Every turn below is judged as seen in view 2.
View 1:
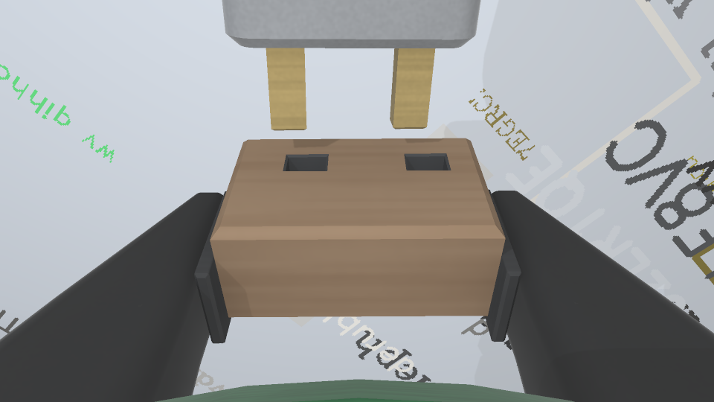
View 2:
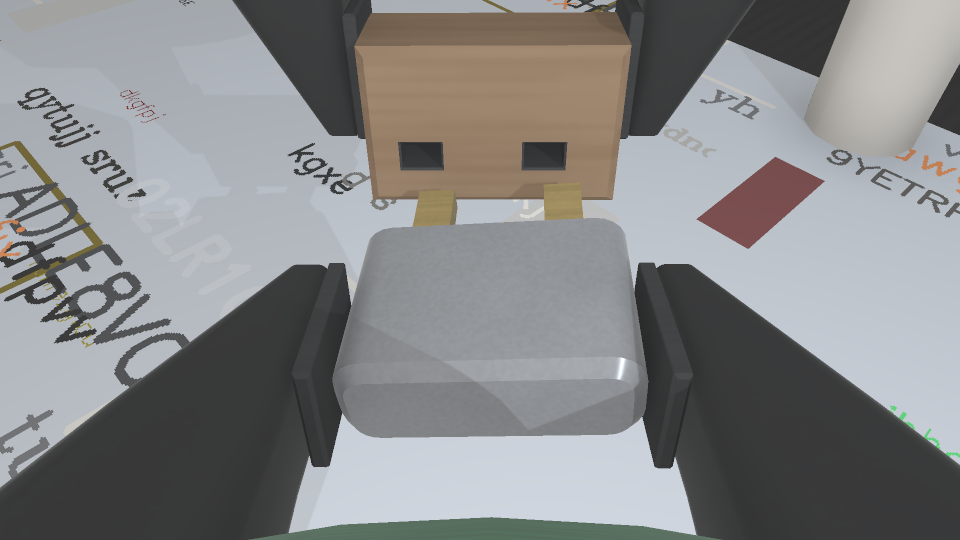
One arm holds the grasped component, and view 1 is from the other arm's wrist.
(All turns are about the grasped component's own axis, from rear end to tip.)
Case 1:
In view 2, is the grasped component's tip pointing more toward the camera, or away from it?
Away
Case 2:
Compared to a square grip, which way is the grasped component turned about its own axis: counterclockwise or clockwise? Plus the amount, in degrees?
5° counterclockwise
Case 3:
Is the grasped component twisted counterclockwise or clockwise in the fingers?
Counterclockwise
